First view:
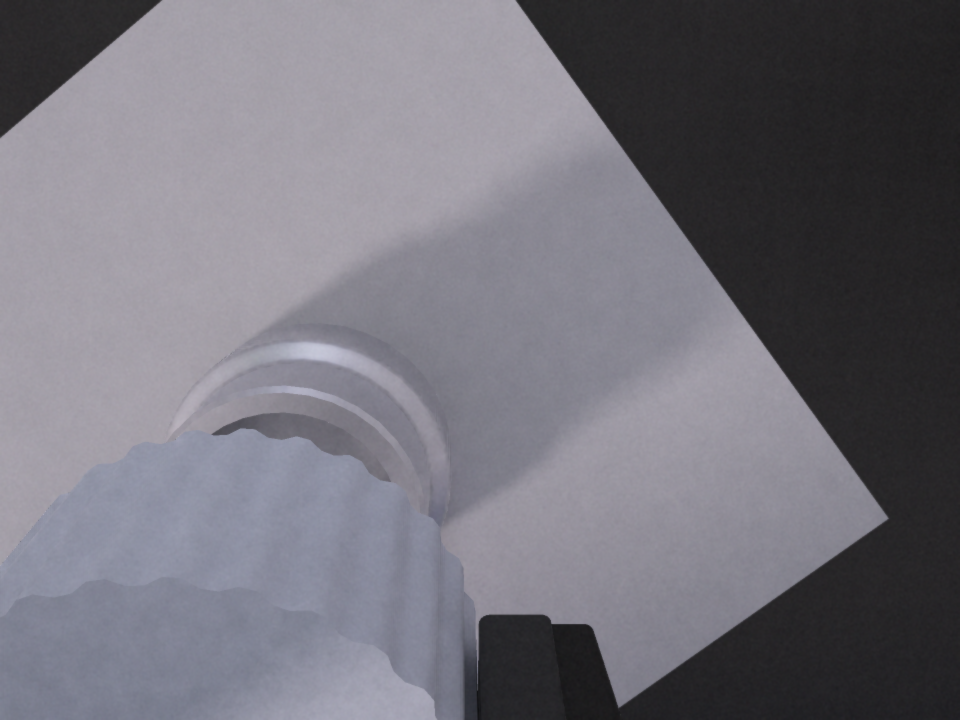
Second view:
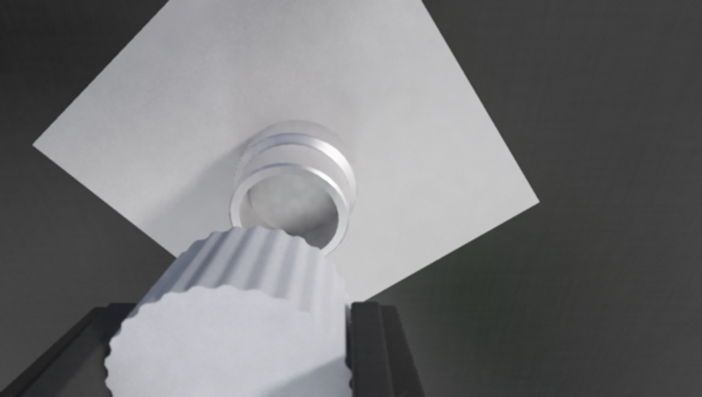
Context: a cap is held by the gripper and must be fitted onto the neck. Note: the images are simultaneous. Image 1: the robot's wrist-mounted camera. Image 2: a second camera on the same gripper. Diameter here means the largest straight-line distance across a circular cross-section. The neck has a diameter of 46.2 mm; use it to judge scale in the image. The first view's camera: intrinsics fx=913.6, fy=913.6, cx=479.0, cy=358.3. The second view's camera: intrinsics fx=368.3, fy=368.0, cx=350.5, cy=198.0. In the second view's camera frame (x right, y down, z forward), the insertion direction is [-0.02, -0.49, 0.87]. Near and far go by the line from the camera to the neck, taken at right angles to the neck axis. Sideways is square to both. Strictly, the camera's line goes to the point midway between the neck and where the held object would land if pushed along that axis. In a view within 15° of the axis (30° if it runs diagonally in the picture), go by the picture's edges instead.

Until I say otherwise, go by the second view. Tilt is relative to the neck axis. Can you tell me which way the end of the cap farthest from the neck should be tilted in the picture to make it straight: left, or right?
Right
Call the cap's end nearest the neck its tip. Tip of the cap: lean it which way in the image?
Left
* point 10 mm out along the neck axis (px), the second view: [285, 233]
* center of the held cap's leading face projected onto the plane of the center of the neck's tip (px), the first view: [306, 505]
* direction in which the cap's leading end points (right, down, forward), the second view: [-0.02, -0.35, 0.94]
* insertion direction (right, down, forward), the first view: [-0.03, -0.20, 0.98]
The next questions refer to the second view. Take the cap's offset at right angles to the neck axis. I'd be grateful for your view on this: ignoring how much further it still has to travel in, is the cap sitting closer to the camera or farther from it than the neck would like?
farther
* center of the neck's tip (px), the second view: [289, 218]
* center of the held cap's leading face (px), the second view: [258, 309]
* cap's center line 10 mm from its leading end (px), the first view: [228, 696]
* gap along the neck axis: 42.6 mm
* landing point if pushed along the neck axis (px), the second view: [280, 226]
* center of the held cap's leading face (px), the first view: [248, 635]
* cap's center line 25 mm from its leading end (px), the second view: [234, 379]
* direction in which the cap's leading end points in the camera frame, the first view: [-0.02, -0.35, 0.94]
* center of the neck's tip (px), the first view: [284, 525]
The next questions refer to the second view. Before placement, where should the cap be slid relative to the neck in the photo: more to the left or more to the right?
It should be slid more to the right.
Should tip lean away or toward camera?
toward
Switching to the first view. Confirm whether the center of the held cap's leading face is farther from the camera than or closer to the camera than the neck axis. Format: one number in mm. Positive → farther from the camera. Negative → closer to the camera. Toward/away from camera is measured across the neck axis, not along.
-4.7
